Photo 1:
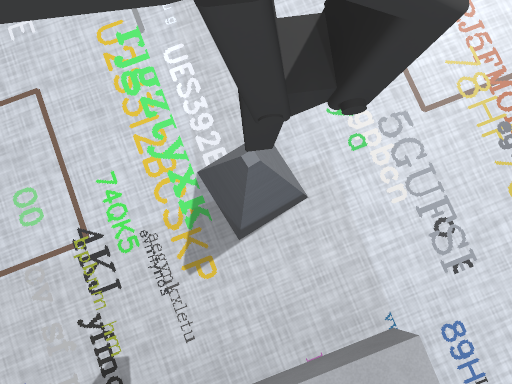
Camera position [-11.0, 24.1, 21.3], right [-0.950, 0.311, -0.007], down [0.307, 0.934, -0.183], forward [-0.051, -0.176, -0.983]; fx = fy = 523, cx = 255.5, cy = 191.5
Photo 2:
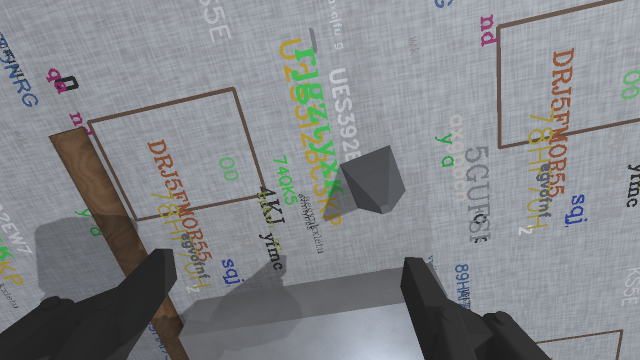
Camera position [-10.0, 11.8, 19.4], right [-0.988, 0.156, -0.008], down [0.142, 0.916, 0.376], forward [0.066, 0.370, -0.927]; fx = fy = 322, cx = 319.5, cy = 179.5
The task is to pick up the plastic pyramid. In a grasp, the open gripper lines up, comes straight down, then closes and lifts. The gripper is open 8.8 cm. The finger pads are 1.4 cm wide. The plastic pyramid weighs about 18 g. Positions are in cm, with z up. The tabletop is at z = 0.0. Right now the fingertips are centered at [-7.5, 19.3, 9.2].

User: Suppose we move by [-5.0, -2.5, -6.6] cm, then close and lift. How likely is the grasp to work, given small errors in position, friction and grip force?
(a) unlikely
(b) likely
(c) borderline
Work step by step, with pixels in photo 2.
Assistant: Open fingertips: [301, 137] and [464, 143]
Their height above the table: 2.6 cm
Way in: clear.
Between the pads: nothing. They close 1.3 cm to the side of it.
Answer: a
